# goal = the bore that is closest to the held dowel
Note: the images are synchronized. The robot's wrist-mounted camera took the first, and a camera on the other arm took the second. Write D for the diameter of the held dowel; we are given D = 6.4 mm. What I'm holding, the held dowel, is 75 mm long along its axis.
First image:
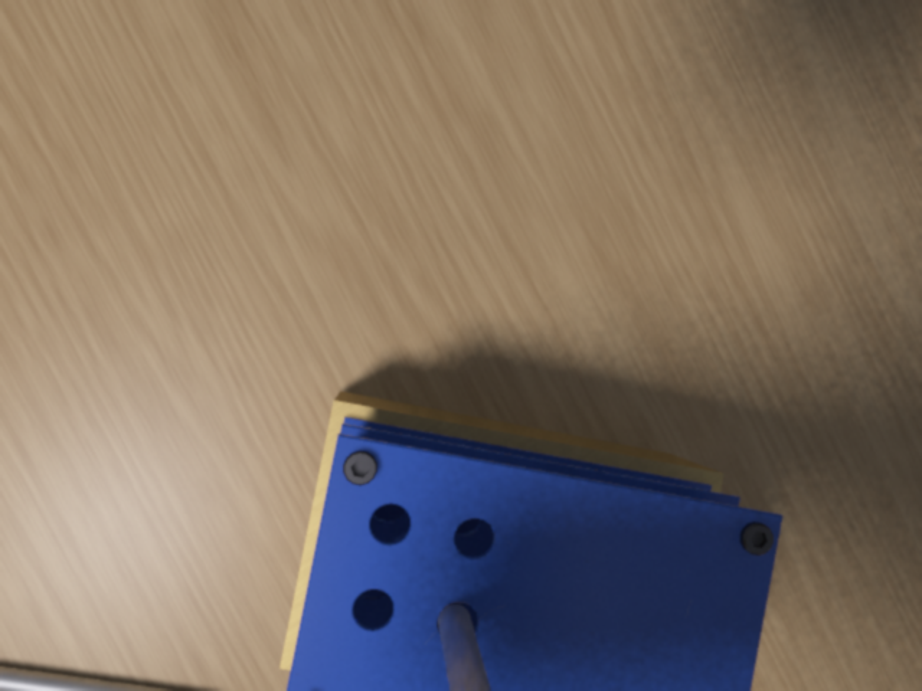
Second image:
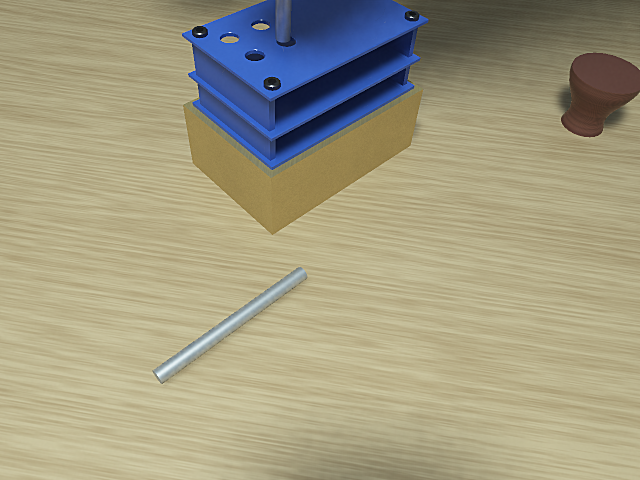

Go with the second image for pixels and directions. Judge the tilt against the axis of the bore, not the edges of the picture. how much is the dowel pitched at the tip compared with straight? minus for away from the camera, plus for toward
-1.6°
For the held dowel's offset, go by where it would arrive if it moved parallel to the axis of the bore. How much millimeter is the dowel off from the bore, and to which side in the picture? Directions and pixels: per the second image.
1 mm to the left
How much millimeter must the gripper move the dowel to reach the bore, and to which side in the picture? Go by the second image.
1 mm to the right
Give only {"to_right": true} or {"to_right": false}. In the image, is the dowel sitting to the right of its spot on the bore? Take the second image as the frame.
{"to_right": false}
